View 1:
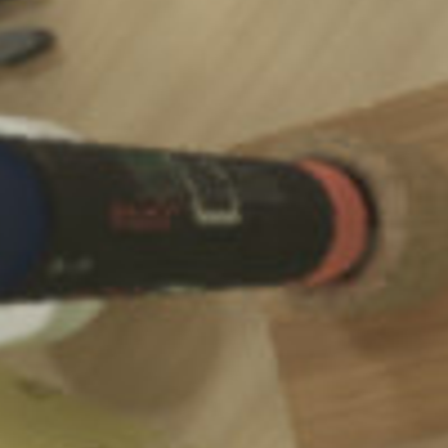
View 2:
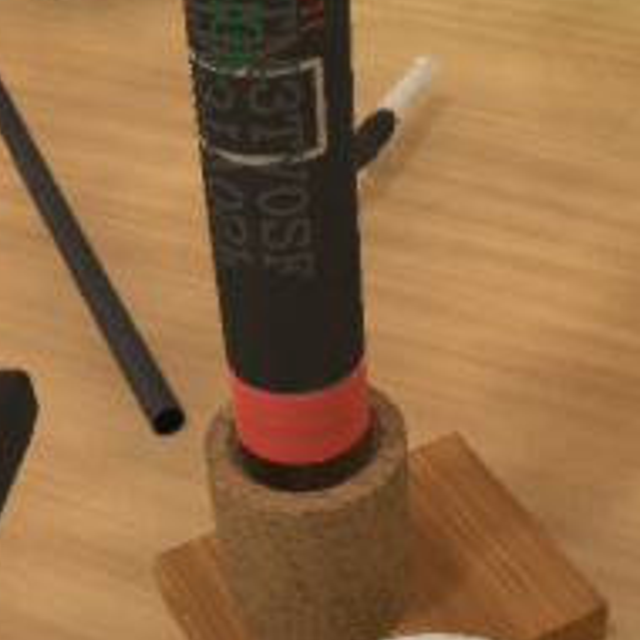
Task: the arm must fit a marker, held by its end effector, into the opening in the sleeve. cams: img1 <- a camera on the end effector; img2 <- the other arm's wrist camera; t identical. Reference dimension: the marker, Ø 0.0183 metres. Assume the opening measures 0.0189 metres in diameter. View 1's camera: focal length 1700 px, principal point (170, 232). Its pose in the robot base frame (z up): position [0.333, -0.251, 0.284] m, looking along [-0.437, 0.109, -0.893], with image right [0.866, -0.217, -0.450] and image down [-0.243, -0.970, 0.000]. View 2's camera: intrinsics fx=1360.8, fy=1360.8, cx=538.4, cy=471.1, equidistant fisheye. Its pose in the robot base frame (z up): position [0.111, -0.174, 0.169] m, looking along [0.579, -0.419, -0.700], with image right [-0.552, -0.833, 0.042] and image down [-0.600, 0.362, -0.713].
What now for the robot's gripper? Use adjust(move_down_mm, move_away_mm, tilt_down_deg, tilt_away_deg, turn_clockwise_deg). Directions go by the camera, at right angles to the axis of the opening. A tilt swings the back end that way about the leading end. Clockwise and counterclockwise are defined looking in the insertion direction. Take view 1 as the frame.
adjust(0.0, 0.0, 0, 0, 0)
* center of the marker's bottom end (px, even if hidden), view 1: (311, 223)
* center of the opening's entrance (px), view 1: (318, 223)
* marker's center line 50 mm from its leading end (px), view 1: (161, 221)
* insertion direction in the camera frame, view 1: [0.45, 0.00, 0.89]
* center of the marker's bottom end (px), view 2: (302, 422)
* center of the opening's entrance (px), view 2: (304, 436)
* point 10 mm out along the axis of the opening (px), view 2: (298, 381)
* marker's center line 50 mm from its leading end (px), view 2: (274, 99)
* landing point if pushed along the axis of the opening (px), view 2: (304, 436)
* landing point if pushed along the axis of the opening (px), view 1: (318, 223)
